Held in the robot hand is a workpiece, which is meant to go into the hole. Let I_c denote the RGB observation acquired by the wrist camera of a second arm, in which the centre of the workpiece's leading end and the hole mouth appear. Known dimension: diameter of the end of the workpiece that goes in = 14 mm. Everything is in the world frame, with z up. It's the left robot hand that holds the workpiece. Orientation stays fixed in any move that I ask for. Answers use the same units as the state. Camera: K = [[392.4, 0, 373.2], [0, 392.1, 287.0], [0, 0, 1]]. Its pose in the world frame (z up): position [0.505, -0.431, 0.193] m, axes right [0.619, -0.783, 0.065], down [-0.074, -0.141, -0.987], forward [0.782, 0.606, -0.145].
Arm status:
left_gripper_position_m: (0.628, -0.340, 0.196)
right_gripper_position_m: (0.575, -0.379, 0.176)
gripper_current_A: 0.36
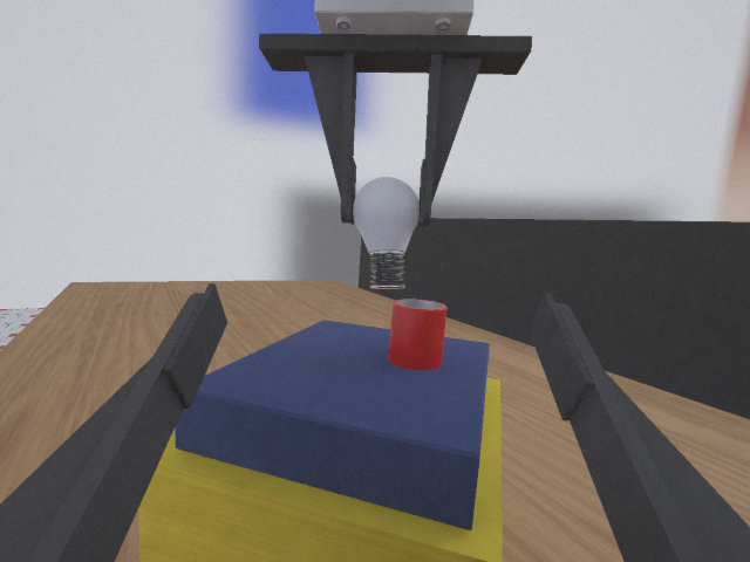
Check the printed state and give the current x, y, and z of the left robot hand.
(0.628, -0.340, 0.196)
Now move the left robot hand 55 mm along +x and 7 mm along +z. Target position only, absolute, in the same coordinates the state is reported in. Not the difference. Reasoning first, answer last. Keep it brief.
Now at (0.628, -0.340, 0.196)
Move by (0.055, 0.000, 0.007)
x: 0.628 + 0.055 = 0.683
y: -0.340 + 0.000 = -0.340
z: 0.196 + 0.007 = 0.203
Final answer: (0.683, -0.340, 0.203)
